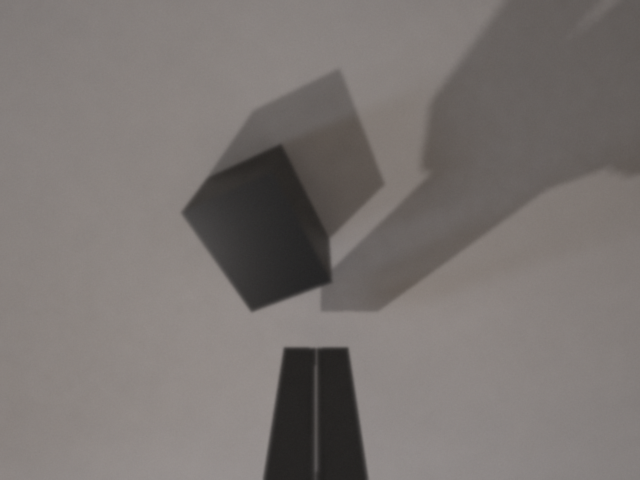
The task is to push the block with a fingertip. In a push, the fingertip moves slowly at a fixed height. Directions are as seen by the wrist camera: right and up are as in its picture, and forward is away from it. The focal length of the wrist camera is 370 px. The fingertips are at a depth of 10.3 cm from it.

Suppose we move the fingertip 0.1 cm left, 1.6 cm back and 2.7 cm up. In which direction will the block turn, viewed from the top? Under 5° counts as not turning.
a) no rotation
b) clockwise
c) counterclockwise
c

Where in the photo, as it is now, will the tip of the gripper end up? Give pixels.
(311, 269)

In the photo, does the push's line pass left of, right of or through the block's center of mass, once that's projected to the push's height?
Right of it
